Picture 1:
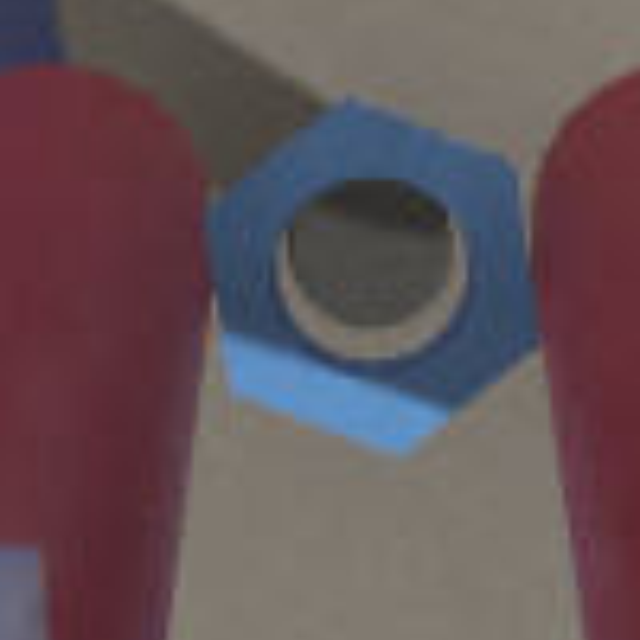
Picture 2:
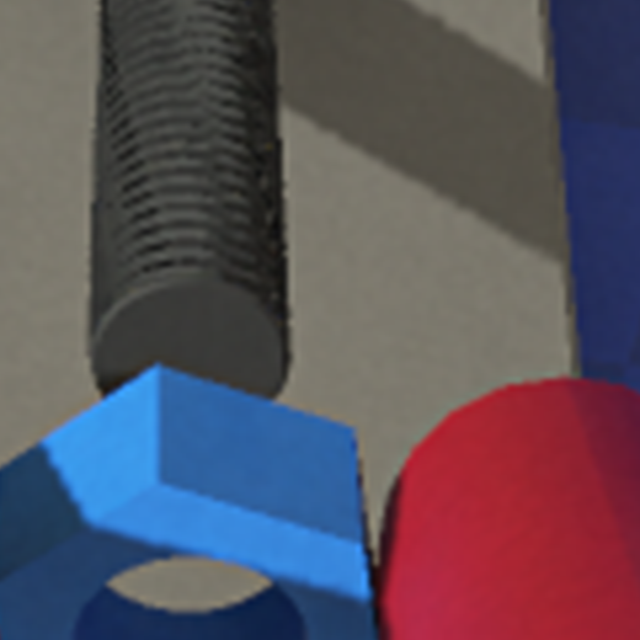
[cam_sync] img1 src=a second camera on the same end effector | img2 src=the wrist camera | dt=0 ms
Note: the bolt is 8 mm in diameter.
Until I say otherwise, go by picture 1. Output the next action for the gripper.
It's lined up and straight, so guide it straight on.
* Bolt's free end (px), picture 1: (371, 248)
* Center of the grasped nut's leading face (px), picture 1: (372, 265)
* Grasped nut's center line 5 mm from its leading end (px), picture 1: (372, 274)
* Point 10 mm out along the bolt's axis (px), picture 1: (371, 264)
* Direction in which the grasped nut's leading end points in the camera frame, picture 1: [-0.03, -0.07, 1.00]
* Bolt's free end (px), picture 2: (189, 362)
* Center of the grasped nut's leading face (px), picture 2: (189, 524)
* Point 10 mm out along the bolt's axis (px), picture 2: (190, 526)
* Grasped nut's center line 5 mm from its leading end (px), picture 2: (189, 614)
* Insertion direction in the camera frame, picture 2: [-0.03, -0.65, 0.76]
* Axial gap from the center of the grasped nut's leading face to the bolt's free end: 0.0099 m
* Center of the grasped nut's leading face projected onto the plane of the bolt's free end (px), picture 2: (188, 361)
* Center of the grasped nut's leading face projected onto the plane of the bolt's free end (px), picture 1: (372, 249)
